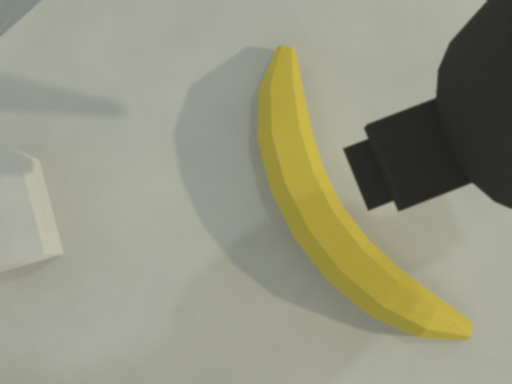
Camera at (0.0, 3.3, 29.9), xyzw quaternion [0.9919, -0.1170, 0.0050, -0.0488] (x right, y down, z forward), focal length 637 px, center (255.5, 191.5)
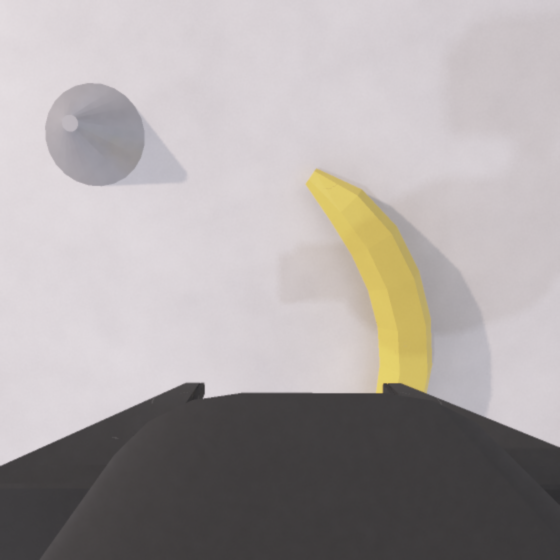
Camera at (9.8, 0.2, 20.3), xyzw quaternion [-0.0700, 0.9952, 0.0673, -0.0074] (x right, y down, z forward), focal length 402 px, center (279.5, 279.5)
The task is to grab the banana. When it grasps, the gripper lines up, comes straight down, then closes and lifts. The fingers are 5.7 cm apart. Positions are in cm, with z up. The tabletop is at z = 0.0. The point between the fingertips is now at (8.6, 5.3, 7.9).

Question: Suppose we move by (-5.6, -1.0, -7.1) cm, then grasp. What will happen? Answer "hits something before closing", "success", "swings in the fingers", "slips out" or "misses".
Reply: success
